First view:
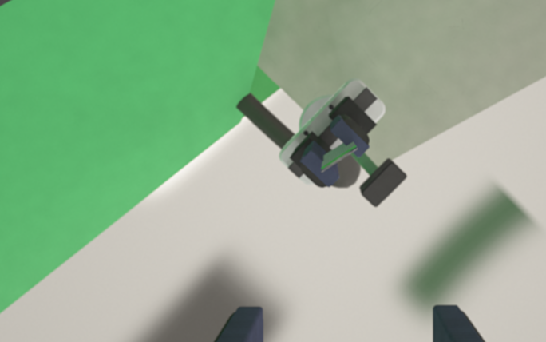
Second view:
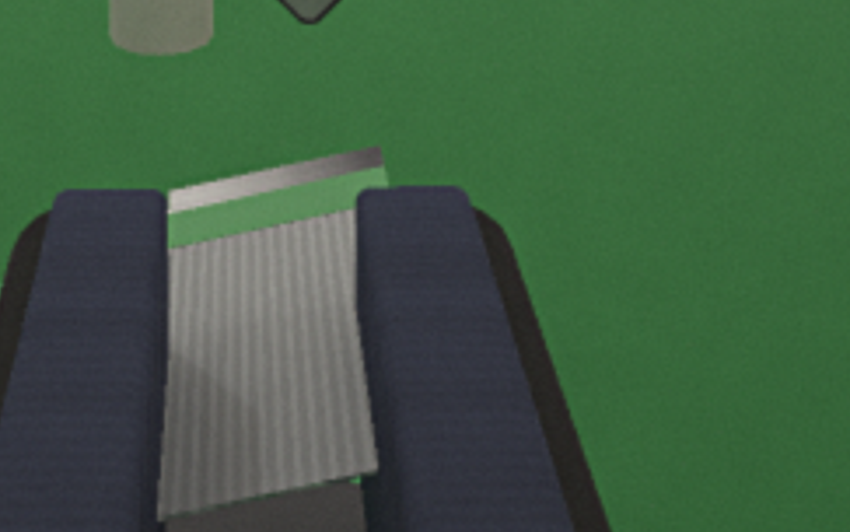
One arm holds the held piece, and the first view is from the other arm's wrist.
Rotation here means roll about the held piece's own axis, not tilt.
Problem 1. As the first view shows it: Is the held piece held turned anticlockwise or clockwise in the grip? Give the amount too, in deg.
12° clockwise
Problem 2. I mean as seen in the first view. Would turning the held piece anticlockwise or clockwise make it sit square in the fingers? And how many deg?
12° anticlockwise
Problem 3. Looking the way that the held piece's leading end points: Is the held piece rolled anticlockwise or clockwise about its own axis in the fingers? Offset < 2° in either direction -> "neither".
anticlockwise
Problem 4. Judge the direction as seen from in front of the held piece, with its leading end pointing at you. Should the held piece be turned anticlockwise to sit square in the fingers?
yes
